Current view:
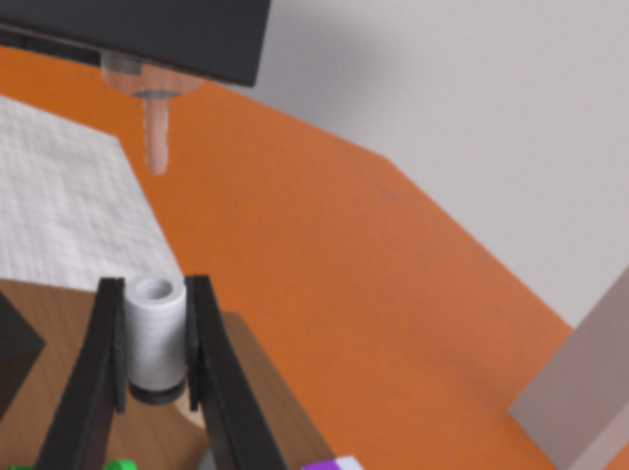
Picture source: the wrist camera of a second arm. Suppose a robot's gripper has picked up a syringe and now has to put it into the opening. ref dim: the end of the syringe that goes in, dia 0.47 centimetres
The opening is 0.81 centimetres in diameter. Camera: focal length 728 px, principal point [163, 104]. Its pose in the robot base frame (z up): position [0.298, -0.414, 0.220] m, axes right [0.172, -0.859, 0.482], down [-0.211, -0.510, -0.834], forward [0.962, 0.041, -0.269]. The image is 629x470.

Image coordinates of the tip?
[156, 168]
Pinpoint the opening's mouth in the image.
[154, 288]
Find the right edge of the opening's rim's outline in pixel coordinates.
[173, 287]
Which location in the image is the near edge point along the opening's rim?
[154, 299]
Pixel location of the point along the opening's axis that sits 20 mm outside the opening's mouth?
[152, 205]
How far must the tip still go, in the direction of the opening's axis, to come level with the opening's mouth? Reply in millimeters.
30 mm
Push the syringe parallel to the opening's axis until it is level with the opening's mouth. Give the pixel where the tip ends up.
[159, 296]
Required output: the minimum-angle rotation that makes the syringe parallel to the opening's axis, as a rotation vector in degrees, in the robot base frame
[-3, 13, -8]
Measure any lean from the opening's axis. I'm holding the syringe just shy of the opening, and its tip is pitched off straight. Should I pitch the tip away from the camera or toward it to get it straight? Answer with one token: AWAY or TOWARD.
TOWARD
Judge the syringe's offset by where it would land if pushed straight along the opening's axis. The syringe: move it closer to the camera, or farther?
Farther
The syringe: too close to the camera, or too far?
Too close
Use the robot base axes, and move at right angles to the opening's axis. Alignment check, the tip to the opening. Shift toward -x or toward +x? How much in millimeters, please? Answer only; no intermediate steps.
+x, 3 mm
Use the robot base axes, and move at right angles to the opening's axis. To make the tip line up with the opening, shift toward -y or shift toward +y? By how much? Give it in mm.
+y, 1 mm
